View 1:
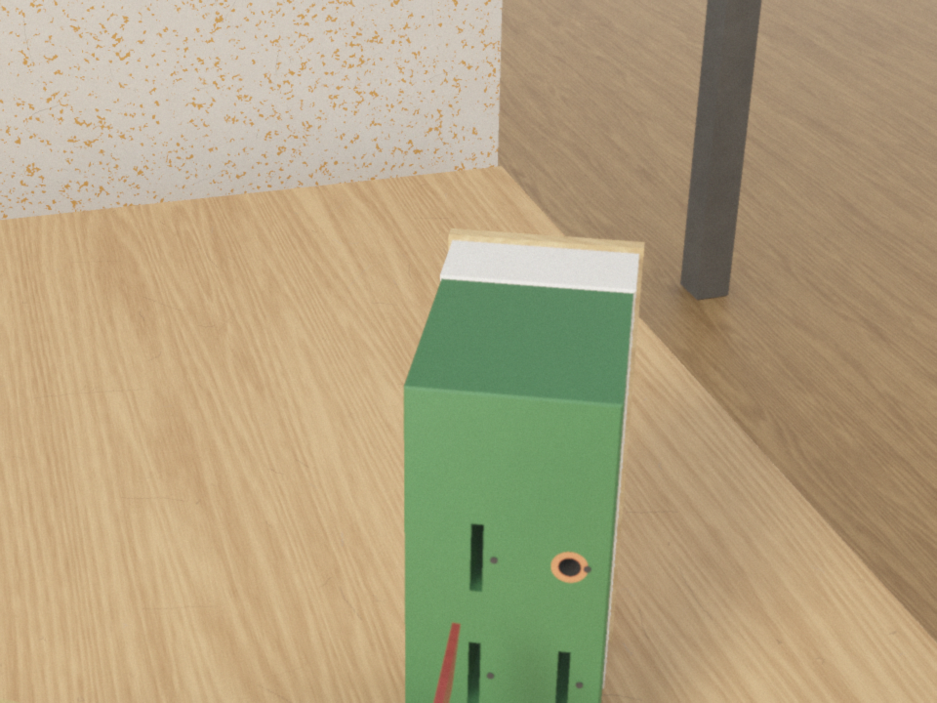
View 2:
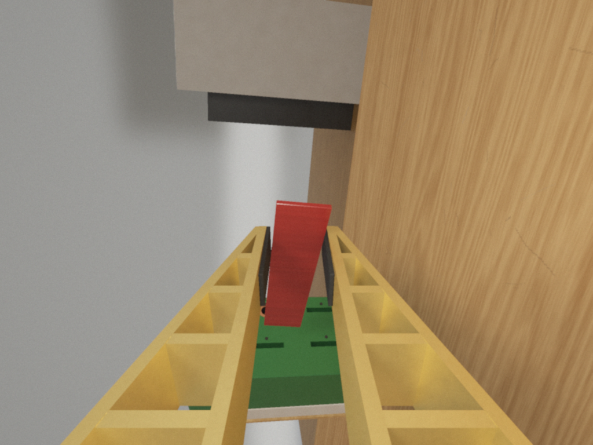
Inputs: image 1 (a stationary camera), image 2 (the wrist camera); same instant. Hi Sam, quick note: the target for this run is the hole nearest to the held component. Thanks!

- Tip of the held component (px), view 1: (452, 655)
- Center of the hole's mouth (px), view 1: (476, 558)
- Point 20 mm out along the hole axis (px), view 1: (465, 607)
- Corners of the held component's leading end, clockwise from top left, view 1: (452, 621), (460, 623), (452, 687), (444, 686)
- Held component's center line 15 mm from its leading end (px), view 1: (442, 697)
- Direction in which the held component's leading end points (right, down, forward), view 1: [0.14, -0.47, 0.87]
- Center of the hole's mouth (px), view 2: (266, 345)
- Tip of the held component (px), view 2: (282, 324)
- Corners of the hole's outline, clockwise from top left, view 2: (249, 343), (283, 342), (284, 347), (249, 348)
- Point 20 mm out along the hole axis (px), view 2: (269, 330)
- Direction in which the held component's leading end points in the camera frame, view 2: [-0.12, 0.69, 0.72]
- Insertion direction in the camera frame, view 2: [-0.13, 0.69, 0.72]
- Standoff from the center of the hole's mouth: 30.2 mm
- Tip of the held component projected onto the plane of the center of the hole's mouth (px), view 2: (277, 347)
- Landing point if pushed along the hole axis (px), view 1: (469, 577)
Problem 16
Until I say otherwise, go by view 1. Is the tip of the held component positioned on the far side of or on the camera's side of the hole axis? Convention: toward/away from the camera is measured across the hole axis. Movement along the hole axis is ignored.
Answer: Far side
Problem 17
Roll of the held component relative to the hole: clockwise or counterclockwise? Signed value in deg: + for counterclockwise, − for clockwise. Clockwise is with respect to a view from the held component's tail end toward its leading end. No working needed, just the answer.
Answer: -5
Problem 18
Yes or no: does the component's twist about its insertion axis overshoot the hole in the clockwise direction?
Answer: Yes
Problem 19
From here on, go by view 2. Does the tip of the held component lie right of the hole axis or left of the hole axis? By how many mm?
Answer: Right, 6.6 mm
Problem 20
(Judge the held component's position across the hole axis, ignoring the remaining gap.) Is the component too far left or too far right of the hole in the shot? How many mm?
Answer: Right, 6.6 mm
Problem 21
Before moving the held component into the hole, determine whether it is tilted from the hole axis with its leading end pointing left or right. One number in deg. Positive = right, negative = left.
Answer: +1
